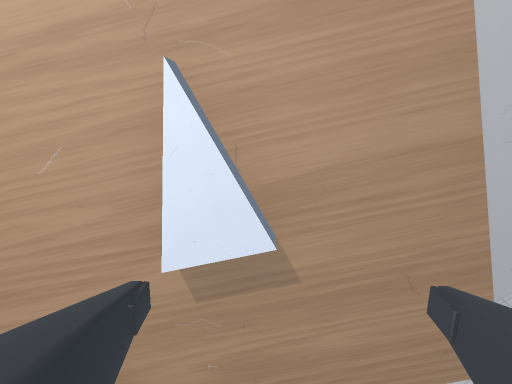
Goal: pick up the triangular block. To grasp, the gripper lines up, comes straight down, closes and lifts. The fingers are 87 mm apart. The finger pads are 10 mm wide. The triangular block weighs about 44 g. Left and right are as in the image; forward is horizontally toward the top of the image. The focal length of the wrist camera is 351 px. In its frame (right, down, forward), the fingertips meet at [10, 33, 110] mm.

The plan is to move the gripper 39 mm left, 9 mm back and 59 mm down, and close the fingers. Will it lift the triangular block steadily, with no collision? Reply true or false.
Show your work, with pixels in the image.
Open fingertips: [107, 246] and [287, 249]
Their height above the table: 12 mm
Way in: clear.
The fingers overlap it by 7 mm from their tips.
Width at the pads: 54 mm
Once gripped, the pads press on it about 5° from head-on.
Weight: about 44 g
Center of mass: [205, 194], 27 mm horizontally from the middle of where it's gripped
The pads can hold that.
Answer: true
